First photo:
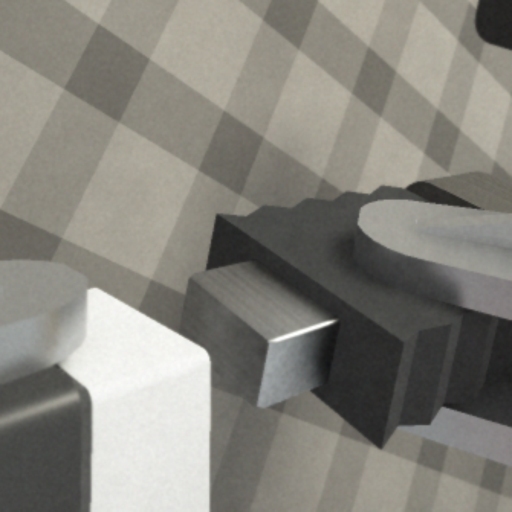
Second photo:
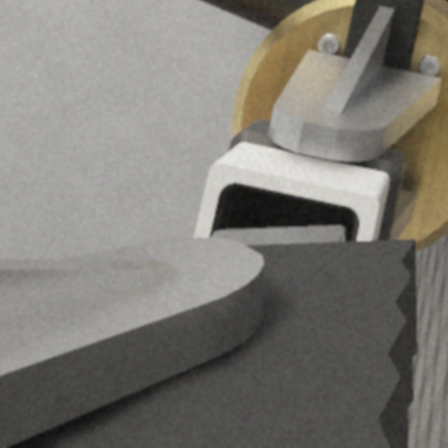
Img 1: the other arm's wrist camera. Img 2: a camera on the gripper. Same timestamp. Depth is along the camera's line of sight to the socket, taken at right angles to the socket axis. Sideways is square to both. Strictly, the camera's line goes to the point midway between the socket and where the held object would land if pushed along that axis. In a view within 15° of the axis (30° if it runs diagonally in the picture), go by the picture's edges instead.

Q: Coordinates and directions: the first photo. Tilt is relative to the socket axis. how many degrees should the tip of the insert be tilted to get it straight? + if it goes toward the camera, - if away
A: -4°
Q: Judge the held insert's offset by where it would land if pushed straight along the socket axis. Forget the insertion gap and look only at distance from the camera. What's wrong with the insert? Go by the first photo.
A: Too far from the camera.
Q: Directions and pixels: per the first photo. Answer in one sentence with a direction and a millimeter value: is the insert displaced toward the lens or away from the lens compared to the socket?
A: It is displaced 1.2 mm away from the lens.
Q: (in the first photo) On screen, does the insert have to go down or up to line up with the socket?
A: Down
